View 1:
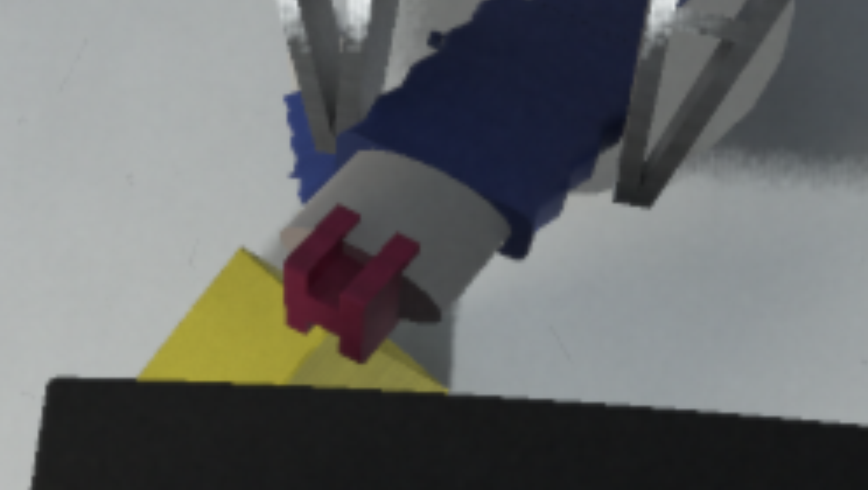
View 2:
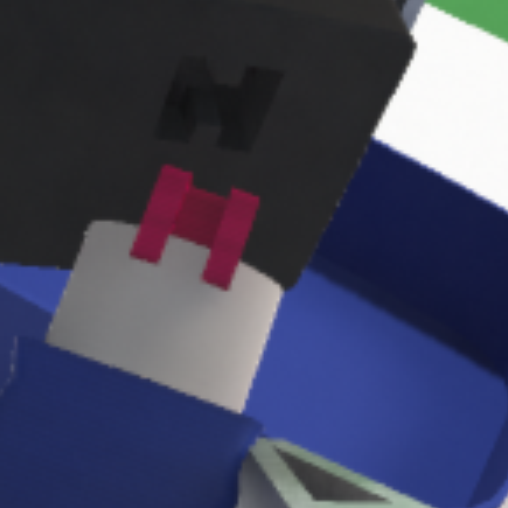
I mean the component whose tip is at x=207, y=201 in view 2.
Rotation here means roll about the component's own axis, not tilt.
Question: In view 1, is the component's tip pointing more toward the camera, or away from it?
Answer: Toward
